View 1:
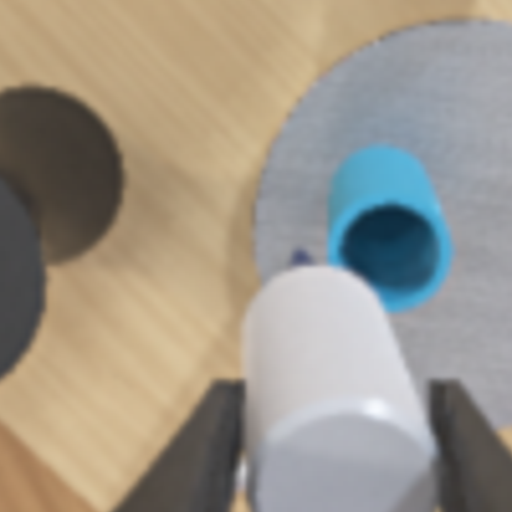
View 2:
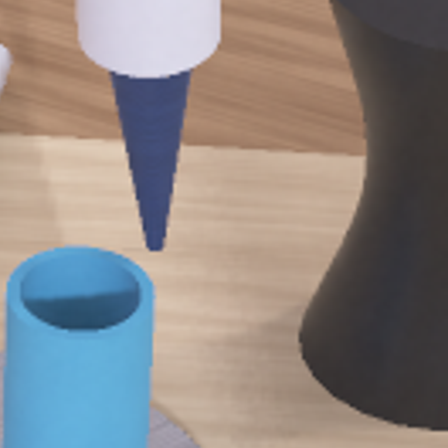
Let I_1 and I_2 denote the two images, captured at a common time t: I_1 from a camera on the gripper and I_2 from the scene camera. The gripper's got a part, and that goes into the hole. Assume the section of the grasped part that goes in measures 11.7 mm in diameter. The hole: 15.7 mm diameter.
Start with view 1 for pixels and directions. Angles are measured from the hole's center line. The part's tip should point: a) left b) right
b
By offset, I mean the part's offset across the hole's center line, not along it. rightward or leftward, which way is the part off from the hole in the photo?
leftward
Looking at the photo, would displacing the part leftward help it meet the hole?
No
